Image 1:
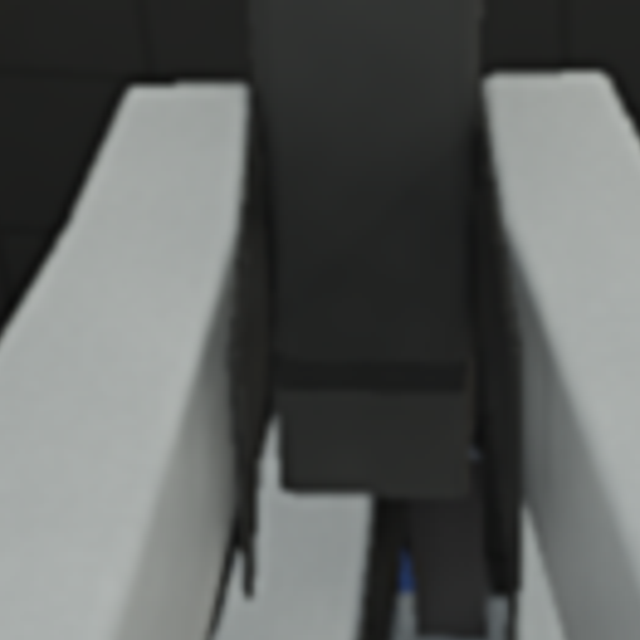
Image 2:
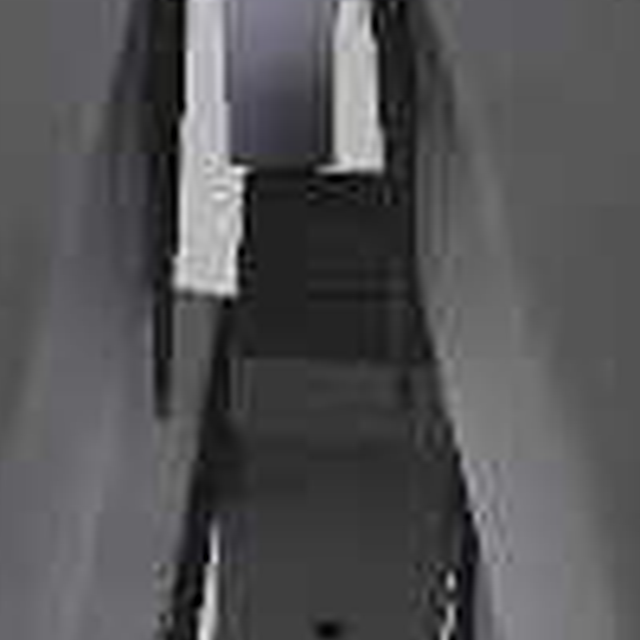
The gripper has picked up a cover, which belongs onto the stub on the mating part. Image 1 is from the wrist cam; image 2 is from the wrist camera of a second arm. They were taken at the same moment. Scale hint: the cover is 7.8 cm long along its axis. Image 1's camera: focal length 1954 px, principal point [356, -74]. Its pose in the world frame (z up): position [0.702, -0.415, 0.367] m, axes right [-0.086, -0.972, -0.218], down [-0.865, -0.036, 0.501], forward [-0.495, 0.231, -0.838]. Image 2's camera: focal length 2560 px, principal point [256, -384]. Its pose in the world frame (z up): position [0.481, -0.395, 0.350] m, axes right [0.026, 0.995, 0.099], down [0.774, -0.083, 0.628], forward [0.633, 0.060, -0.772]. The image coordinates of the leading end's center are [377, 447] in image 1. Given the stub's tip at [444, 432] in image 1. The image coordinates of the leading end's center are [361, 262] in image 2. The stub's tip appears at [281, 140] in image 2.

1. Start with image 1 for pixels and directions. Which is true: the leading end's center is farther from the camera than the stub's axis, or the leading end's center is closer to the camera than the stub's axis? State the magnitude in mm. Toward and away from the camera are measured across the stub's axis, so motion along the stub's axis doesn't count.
Closer, 5.2 mm
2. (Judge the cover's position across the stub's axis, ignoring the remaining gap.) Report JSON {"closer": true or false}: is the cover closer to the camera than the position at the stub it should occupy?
{"closer": true}
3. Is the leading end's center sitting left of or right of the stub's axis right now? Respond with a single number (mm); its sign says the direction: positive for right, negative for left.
-5.1
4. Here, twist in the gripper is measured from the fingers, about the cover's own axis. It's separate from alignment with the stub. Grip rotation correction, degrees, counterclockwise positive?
+5°
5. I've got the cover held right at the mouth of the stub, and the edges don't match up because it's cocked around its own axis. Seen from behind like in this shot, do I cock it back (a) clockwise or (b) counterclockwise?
a
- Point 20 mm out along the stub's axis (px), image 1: [433, 208]
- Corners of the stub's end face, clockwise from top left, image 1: [417, 421], [473, 423], [471, 444], [414, 442]
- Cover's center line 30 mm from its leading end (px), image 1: [366, 86]
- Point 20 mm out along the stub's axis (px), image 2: [283, 319]
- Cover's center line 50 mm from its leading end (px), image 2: [328, 627]
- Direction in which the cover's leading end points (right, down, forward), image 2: [0.02, -0.69, -0.73]
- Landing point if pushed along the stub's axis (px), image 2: [362, 233]
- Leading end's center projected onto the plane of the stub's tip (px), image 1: [379, 479]
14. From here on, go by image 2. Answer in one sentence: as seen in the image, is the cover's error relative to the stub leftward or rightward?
Its error is rightward.
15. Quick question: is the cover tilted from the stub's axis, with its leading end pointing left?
No
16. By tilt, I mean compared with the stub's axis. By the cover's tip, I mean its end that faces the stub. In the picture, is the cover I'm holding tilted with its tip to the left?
No
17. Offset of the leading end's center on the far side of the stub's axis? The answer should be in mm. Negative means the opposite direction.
-5.7
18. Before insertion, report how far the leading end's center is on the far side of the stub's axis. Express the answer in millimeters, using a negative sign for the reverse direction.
-5.7
